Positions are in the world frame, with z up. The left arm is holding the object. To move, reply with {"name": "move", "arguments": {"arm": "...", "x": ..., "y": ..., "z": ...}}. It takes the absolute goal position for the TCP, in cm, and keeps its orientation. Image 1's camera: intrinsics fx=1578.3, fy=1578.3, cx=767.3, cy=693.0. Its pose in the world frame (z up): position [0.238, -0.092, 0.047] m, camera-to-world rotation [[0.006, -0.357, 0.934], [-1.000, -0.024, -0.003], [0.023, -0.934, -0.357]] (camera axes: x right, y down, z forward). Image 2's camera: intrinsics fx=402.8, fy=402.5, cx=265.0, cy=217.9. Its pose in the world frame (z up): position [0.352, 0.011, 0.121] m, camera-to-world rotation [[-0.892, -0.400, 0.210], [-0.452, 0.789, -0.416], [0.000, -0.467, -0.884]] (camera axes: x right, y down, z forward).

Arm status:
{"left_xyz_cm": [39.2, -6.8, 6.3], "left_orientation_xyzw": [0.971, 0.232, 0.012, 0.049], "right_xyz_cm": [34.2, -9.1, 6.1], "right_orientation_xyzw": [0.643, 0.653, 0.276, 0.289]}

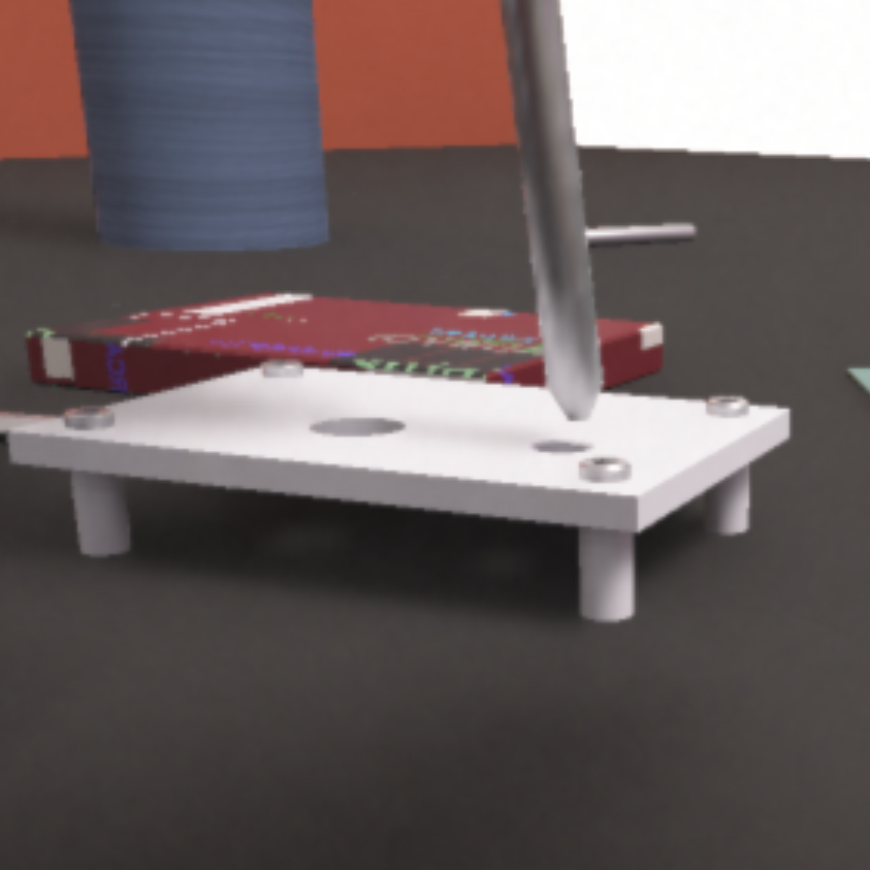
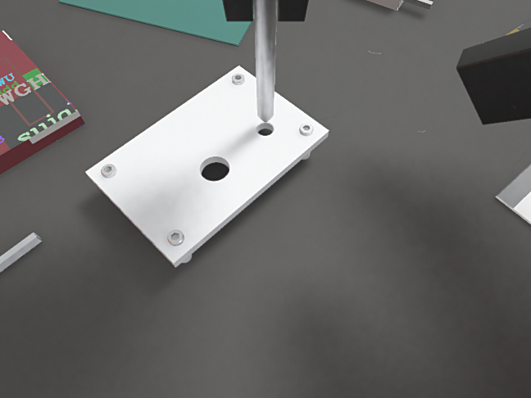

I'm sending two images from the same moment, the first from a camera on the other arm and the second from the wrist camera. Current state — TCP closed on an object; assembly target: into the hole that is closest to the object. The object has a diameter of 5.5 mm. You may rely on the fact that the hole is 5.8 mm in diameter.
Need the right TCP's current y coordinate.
-9.1
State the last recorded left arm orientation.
[0.971, 0.232, 0.012, 0.049]
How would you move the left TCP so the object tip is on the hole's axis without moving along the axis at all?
{"name": "move", "arguments": {"arm": "left", "x": 39.1, "y": -6.6, "z": 6.3}}
